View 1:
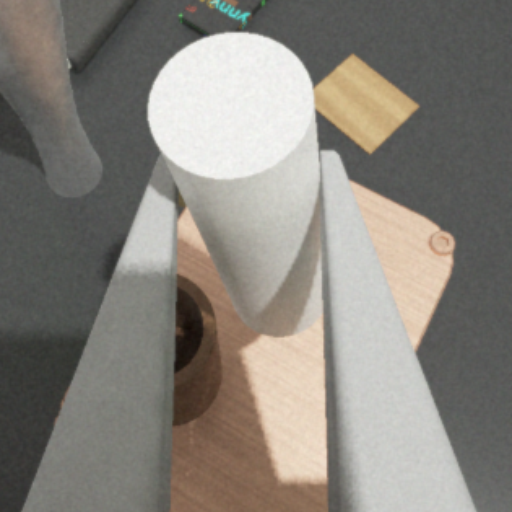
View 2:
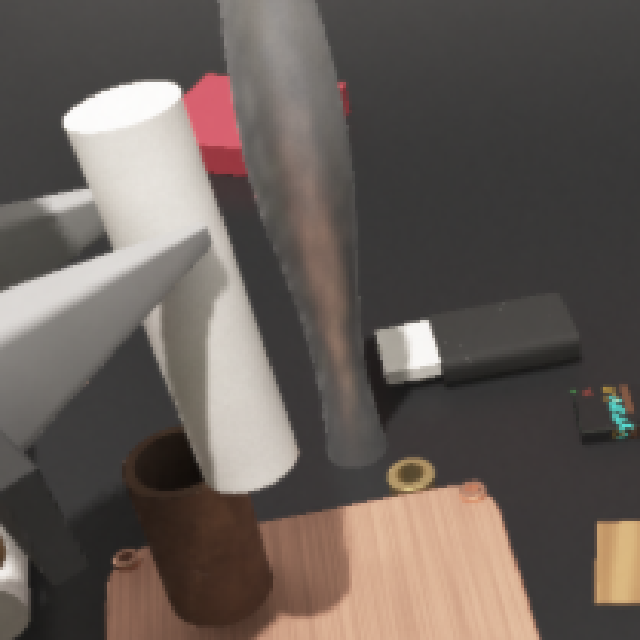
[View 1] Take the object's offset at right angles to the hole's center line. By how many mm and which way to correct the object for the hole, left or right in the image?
26.1 mm left

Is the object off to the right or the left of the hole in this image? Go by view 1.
The right

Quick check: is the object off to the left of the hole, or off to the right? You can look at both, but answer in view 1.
It's off to the right.

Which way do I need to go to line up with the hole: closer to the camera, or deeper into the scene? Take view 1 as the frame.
Closer to the camera.

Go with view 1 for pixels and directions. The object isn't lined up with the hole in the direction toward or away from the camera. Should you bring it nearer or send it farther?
Nearer

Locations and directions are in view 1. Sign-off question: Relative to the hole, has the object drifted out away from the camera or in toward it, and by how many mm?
Out away from the camera, 1.6 mm

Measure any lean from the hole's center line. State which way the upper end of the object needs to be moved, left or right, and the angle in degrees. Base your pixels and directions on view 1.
Right, 6 degrees

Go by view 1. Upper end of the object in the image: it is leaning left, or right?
left
